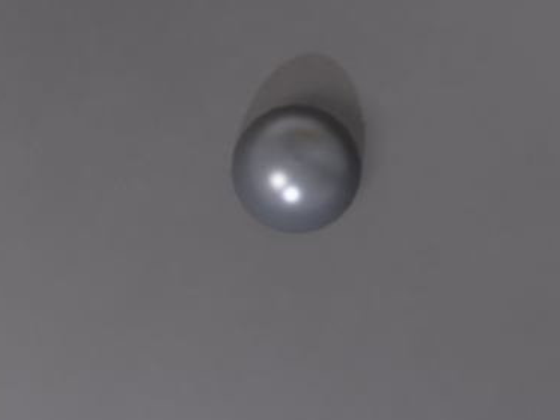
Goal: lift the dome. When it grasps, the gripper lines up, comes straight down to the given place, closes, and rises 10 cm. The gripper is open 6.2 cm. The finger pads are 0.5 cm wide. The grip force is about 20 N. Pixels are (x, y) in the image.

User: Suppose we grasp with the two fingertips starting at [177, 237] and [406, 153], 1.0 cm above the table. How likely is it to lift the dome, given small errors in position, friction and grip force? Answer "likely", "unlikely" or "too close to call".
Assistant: unlikely
